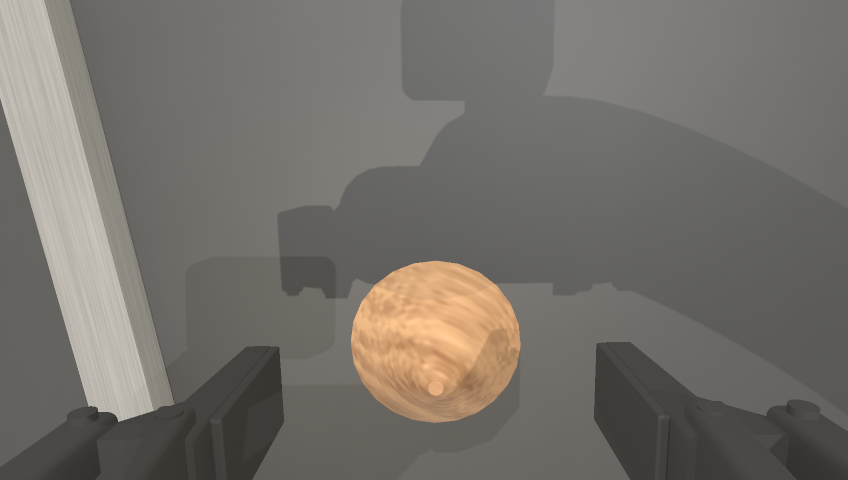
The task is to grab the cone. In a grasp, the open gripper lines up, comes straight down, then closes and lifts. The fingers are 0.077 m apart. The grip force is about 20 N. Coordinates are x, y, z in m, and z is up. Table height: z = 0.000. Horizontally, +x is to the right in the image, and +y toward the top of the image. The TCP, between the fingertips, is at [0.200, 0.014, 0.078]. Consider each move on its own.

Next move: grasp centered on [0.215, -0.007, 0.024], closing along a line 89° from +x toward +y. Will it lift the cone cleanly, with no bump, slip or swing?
No

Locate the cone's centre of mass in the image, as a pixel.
[435, 354]

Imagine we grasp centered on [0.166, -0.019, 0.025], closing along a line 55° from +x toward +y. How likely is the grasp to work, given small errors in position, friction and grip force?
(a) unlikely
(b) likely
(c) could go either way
a
